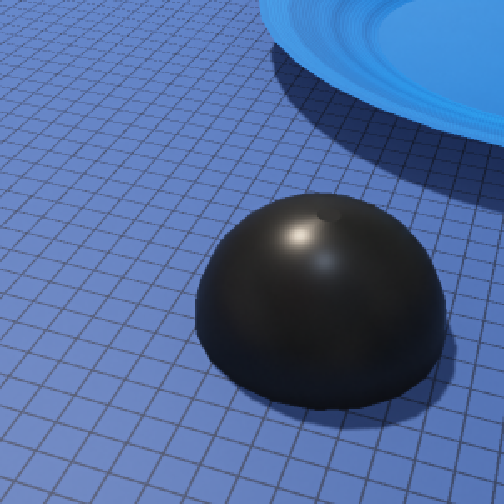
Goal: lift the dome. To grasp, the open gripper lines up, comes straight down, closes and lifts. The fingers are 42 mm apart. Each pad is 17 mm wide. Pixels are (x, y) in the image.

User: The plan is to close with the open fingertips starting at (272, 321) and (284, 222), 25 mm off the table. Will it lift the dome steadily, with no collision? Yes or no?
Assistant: No
